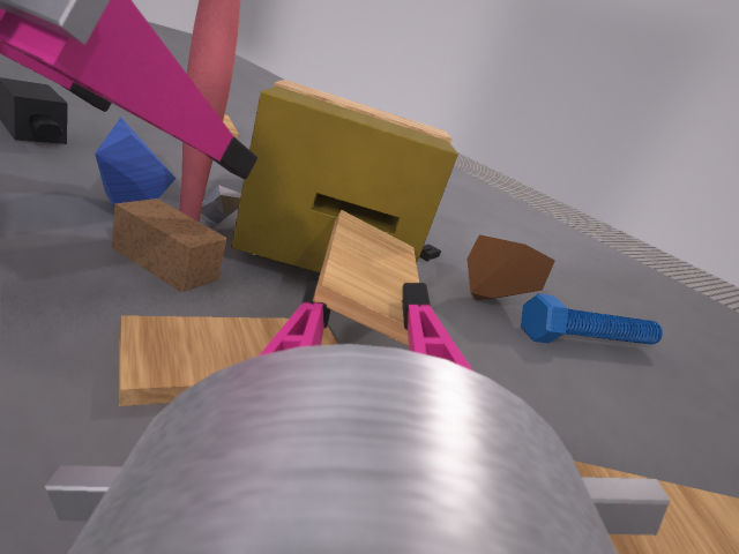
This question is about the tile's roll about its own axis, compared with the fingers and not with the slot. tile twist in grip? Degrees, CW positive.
+28°
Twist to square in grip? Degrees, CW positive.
-28°
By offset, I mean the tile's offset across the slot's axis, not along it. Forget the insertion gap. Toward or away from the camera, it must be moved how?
Toward the camera
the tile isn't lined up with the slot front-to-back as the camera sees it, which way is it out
back, away from the camera
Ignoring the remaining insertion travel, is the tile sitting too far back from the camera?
Yes.
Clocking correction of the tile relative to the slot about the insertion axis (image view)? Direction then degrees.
CCW 11 deg
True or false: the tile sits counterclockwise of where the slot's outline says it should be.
False.
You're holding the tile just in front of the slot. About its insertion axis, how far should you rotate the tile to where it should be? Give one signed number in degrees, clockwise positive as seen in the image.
-11°
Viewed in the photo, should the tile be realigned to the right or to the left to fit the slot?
Left
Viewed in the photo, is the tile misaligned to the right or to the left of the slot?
Right
